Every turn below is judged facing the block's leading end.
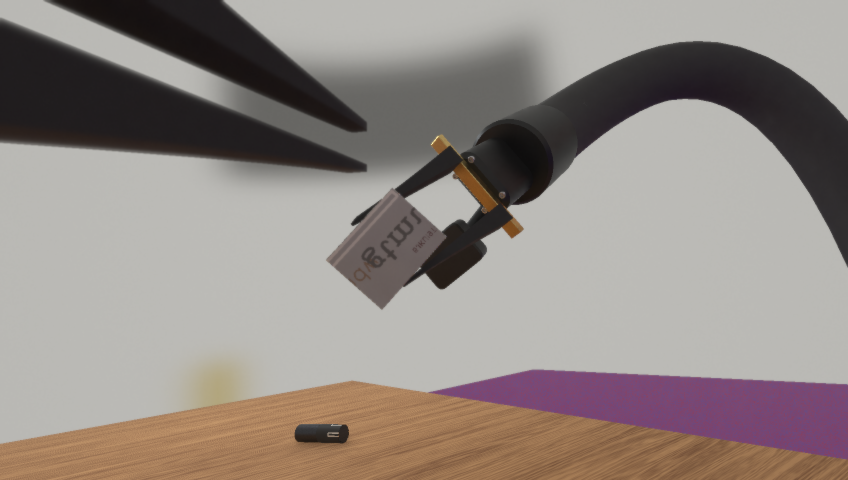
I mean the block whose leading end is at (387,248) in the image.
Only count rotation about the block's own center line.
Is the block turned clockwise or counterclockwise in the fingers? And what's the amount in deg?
8° counterclockwise
